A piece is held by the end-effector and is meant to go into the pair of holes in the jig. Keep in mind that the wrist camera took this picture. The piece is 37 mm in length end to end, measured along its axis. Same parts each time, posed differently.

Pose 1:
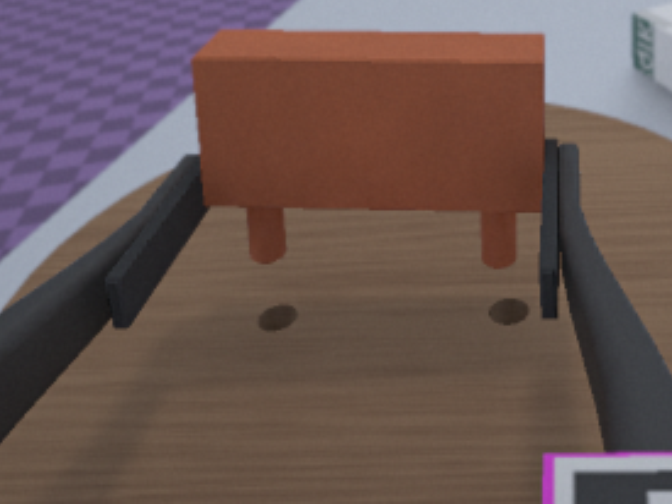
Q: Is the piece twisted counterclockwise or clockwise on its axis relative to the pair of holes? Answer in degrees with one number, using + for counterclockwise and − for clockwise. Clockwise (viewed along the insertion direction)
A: -0.5
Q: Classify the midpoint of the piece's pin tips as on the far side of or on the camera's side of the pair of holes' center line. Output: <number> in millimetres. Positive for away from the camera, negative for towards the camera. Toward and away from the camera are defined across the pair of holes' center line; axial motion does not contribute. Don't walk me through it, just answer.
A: 3.1
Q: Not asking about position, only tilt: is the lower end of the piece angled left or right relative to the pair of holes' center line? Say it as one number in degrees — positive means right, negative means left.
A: -2.8
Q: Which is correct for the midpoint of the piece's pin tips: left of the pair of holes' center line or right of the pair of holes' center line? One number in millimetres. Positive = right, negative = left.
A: -0.6

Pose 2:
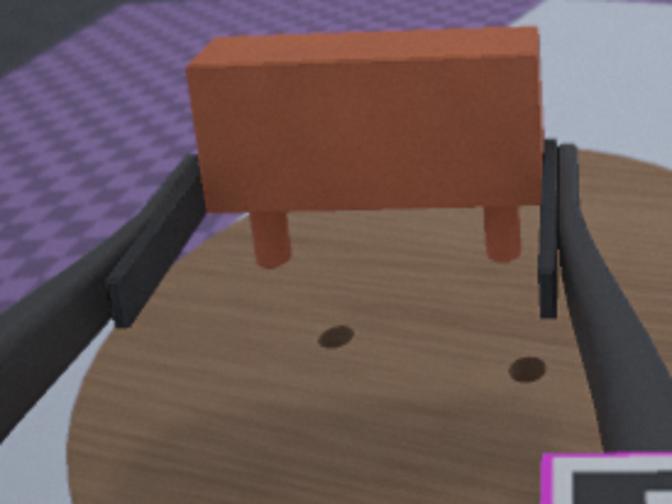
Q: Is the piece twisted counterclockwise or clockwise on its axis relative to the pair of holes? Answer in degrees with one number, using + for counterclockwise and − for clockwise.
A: 17.5
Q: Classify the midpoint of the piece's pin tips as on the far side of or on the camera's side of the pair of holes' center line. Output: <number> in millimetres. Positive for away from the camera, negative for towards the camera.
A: -8.0
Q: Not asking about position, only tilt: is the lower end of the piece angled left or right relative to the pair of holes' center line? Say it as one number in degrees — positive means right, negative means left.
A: -1.7
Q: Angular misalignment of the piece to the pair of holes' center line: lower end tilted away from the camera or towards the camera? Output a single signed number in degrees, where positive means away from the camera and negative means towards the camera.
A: 2.7
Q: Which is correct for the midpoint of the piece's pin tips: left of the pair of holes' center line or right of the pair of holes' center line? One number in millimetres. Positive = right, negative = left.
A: -4.5

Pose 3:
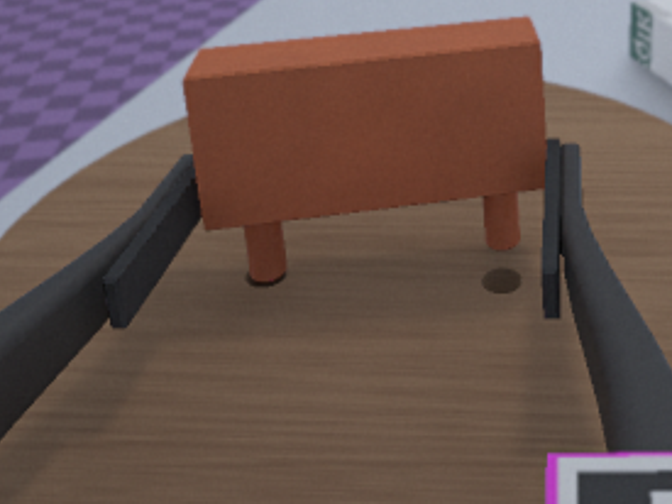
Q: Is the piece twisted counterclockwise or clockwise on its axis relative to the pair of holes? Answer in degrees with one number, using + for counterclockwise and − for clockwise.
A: 10.3
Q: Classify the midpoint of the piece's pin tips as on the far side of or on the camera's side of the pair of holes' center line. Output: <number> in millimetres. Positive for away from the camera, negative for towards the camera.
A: 3.3
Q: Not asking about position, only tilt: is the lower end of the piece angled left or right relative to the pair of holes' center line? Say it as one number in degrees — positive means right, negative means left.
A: 3.1
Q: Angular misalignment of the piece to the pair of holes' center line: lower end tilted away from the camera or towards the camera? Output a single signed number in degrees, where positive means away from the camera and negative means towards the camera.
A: -0.7
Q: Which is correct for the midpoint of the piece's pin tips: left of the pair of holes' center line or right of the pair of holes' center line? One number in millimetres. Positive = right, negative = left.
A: 0.8

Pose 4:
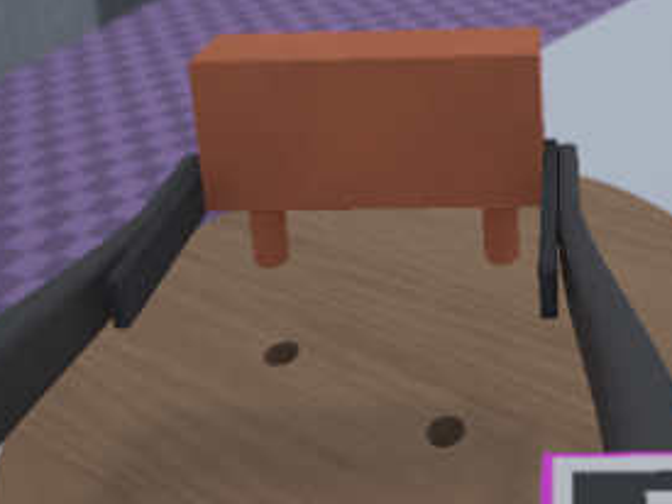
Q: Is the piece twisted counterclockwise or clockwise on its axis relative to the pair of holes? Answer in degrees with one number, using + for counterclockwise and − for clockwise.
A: 29.7
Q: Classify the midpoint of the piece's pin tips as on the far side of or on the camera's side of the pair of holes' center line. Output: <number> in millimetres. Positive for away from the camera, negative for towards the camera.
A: -5.4
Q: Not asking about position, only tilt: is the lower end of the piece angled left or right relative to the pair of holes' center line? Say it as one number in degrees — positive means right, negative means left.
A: -1.0
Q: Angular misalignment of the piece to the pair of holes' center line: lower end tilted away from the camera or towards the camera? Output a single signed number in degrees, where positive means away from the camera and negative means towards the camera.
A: -0.8
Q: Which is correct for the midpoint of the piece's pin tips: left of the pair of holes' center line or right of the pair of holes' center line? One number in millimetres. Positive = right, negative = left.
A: 6.9

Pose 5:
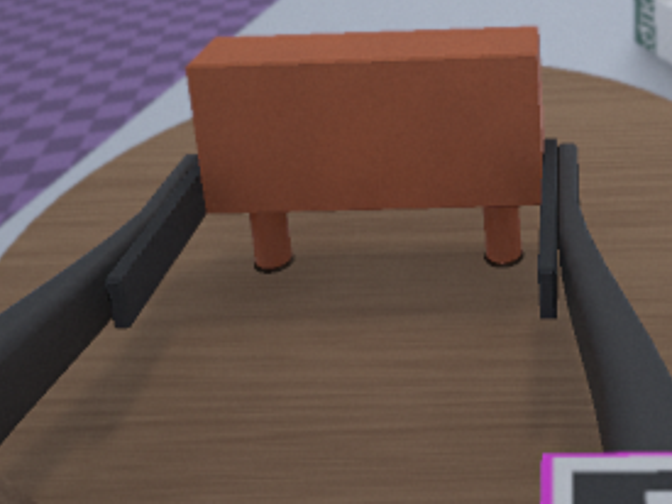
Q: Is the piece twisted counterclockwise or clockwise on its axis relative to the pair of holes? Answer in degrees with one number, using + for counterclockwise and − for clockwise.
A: 0.0
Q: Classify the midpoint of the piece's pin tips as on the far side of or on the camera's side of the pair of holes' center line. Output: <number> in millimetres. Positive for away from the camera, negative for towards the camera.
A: 0.0
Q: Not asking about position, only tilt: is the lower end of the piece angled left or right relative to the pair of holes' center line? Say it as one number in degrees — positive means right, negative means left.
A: 0.0
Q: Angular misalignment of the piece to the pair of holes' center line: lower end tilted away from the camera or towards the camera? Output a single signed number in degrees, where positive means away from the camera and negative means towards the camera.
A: 0.0
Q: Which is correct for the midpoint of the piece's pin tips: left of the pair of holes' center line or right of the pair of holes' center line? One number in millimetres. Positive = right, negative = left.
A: 0.0

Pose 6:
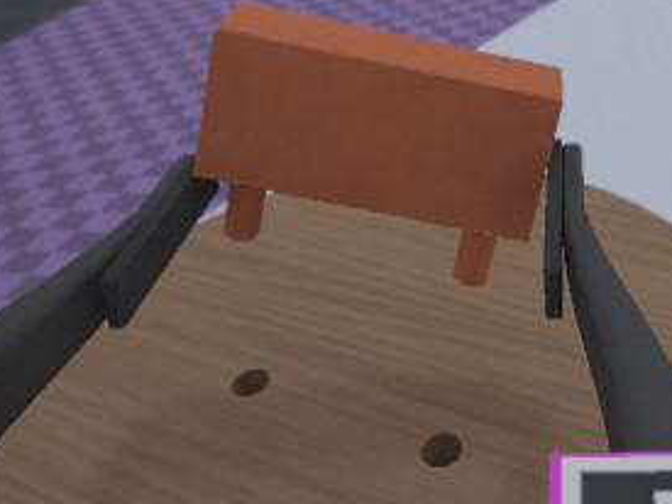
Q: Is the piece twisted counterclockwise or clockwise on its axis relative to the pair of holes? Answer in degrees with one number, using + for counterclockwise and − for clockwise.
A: 24.7
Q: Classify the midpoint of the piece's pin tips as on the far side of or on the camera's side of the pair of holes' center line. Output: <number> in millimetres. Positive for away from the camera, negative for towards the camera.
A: 5.7
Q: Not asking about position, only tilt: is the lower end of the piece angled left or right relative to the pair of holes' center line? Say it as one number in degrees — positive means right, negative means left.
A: -14.6
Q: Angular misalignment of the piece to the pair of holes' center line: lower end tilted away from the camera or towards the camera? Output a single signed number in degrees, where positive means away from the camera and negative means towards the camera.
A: 4.7
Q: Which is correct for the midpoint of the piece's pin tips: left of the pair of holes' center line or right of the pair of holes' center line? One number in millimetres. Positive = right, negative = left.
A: 5.1

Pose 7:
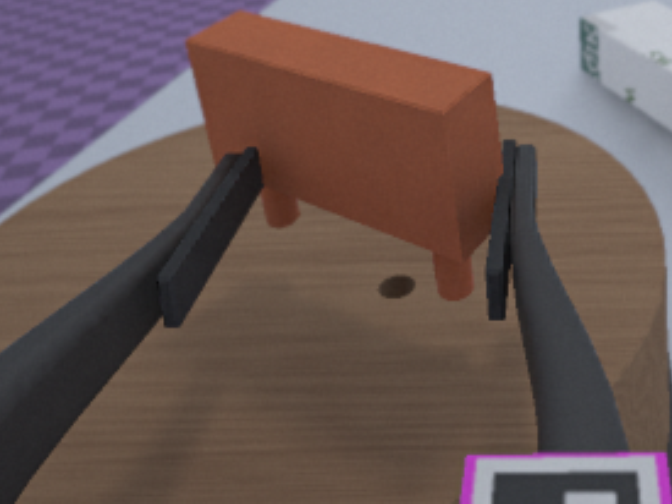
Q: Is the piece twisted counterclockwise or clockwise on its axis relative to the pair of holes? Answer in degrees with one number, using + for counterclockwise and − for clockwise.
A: -30.3
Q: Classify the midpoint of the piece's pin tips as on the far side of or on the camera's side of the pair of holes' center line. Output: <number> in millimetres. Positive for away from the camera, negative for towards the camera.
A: -10.7
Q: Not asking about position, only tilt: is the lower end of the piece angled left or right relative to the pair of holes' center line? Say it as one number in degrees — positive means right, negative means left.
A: 4.0
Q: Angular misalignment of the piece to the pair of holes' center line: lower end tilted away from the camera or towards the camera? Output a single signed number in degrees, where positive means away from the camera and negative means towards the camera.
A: 6.1
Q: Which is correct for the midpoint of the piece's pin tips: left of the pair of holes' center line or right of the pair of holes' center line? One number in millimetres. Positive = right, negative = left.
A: 12.8

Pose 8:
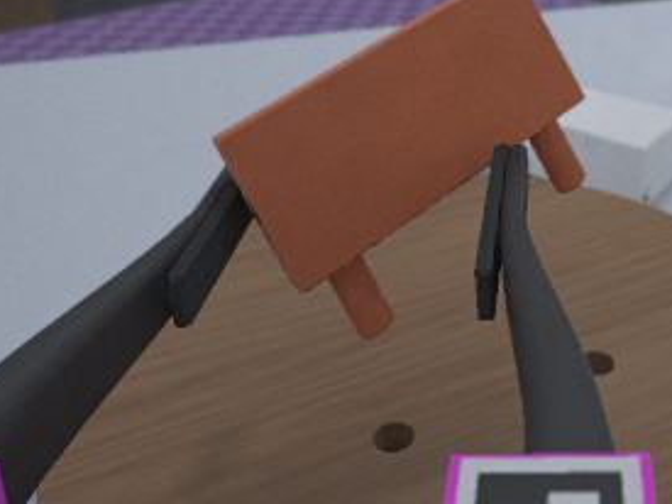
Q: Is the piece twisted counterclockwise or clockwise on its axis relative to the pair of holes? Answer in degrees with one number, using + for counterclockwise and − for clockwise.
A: 0.0
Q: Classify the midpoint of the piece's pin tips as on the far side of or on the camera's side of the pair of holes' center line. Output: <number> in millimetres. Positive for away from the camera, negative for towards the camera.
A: -2.1
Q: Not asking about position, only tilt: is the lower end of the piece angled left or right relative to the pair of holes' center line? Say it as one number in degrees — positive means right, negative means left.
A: 29.6
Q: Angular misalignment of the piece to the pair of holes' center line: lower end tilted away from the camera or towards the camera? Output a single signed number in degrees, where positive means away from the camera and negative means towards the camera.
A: -10.8
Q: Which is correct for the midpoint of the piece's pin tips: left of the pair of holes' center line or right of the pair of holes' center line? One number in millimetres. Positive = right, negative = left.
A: -3.6
